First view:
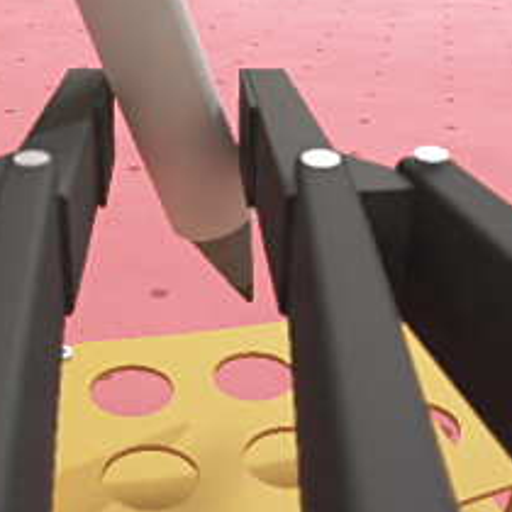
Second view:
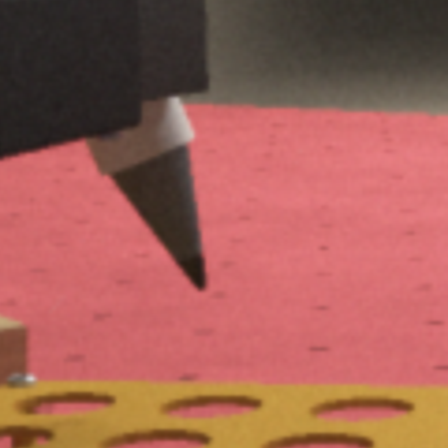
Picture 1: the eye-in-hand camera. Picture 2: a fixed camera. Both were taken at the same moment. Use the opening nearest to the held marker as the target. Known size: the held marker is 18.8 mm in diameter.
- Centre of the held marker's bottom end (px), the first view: (250, 300)
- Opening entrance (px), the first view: (254, 375)
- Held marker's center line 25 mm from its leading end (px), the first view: (216, 218)
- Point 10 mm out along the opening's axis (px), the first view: (256, 343)
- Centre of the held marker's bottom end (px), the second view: (203, 290)
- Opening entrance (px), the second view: (210, 406)
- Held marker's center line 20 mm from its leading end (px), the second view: (162, 191)
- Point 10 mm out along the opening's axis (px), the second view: (209, 352)
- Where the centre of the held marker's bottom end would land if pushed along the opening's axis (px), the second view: (206, 403)
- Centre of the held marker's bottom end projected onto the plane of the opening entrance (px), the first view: (246, 371)
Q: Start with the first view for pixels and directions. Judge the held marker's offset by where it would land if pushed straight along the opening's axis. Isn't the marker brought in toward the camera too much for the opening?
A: No
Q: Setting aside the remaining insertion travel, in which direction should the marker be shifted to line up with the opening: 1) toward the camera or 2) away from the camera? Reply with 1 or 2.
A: 1
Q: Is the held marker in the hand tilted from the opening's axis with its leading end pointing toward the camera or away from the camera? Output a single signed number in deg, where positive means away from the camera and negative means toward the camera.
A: 10.7
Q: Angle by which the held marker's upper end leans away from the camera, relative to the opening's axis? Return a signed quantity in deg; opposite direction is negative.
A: -10.7
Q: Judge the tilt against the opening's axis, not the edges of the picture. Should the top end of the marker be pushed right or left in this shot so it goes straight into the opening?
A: Right.
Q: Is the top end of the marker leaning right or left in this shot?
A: Left.
